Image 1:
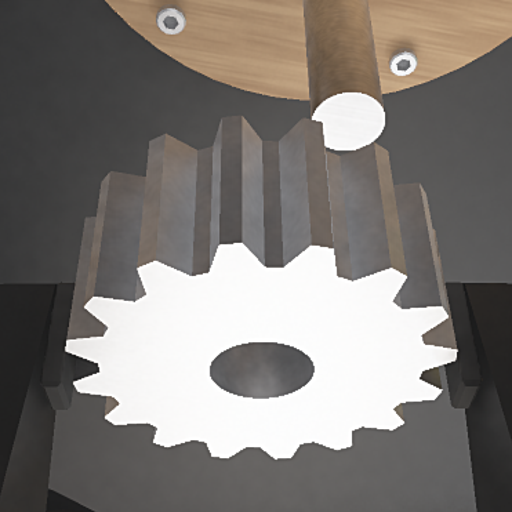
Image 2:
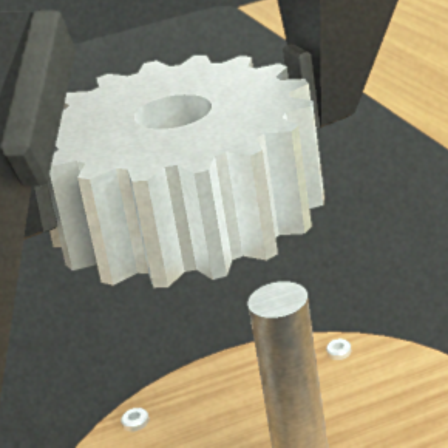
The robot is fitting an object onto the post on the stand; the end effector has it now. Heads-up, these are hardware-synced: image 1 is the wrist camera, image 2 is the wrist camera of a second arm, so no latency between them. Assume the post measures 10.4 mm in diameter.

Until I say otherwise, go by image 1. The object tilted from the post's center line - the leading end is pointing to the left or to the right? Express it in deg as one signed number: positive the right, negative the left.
0
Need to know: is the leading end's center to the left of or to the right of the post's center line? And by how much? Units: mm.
Left, 12.7 mm
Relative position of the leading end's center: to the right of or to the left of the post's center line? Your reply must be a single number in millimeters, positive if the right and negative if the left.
-12.7
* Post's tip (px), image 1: (348, 122)
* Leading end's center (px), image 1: (259, 252)
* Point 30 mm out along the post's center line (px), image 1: (366, 289)
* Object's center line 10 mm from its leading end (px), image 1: (260, 317)
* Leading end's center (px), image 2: (190, 208)
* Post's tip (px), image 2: (277, 299)
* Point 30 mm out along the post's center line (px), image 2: (255, 149)
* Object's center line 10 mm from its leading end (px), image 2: (180, 154)
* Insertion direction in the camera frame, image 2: [0.07, 0.90, 0.42]
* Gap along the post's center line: 24.0 mm
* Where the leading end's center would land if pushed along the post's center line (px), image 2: (213, 330)
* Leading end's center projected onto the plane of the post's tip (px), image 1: (258, 123)
